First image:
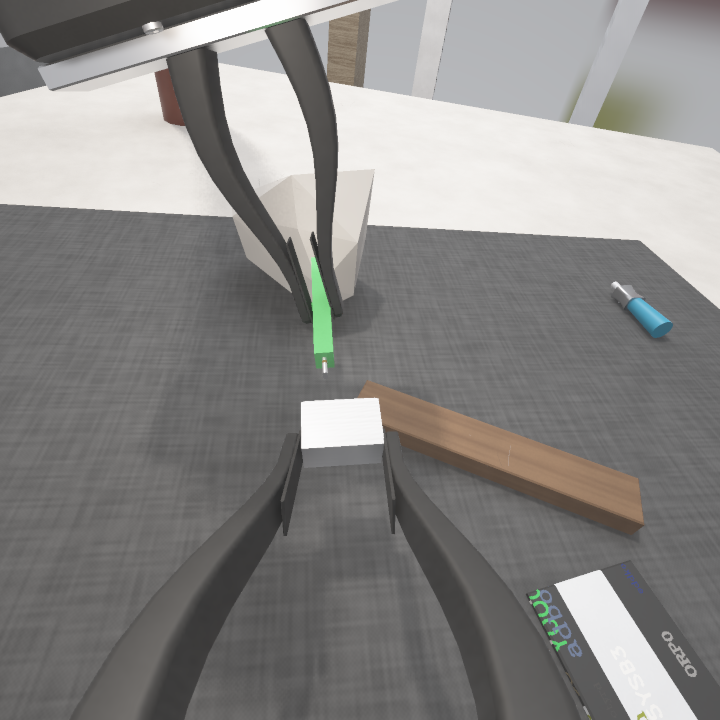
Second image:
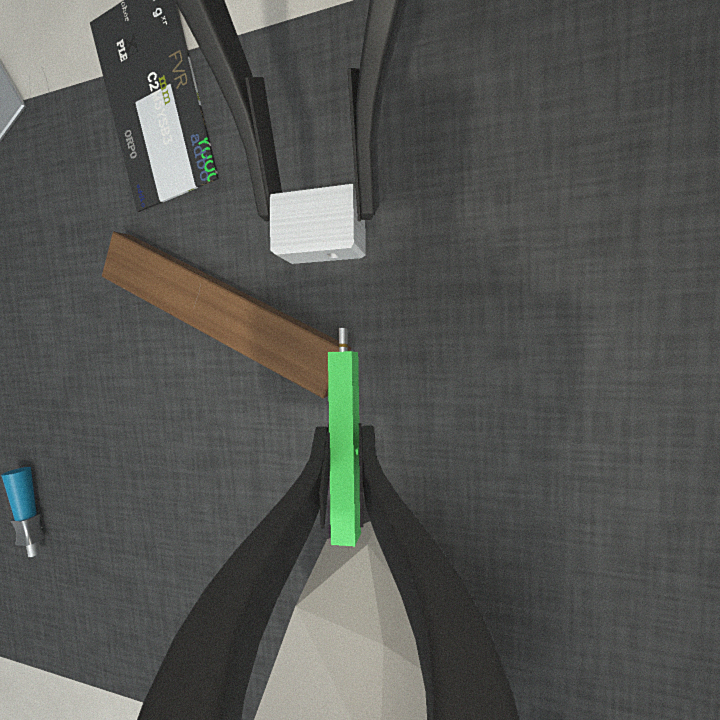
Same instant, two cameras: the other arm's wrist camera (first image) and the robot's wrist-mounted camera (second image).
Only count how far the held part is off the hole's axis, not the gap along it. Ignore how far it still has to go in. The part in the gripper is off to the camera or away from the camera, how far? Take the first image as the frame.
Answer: Away from the camera, 8 mm.
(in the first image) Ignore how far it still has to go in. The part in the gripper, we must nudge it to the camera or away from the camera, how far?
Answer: To the camera, 8 mm.
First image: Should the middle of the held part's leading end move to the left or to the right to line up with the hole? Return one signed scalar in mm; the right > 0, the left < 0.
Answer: 0
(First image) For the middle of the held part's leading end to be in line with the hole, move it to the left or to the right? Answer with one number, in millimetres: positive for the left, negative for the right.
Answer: 0
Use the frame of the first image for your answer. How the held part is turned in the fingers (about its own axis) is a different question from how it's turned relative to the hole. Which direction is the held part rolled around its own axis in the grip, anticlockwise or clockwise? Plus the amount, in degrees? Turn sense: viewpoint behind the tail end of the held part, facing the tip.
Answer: Can't tell exactly from this view: somewhere between 10° clockwise and 23° anticlockwise. A closer look or another angle would help.
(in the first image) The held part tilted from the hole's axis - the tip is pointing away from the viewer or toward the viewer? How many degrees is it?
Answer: 0°
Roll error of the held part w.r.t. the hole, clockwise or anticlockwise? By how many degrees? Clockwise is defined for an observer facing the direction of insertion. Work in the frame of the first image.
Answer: Hard to tell from this view: probably between 21° clockwise and 12° anticlockwise. A closer look or another angle would help.
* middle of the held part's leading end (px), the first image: [325, 375]
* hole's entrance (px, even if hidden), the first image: [328, 409]
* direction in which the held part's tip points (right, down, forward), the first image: [0.09, 0.78, -0.61]
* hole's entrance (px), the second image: [332, 255]
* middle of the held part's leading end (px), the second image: [343, 328]
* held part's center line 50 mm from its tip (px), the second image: [345, 499]
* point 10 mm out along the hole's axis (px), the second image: [332, 291]
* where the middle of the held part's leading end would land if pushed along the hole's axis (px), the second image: [342, 262]
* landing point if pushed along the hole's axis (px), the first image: [327, 423]
